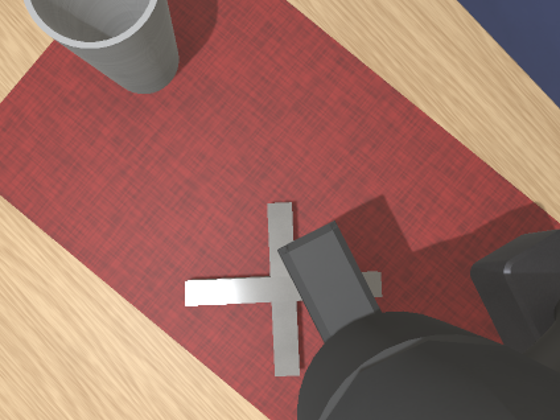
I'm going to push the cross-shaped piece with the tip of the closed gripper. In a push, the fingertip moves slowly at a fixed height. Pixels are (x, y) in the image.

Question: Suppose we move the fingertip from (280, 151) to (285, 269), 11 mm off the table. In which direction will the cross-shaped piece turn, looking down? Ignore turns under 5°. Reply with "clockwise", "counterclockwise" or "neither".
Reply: neither
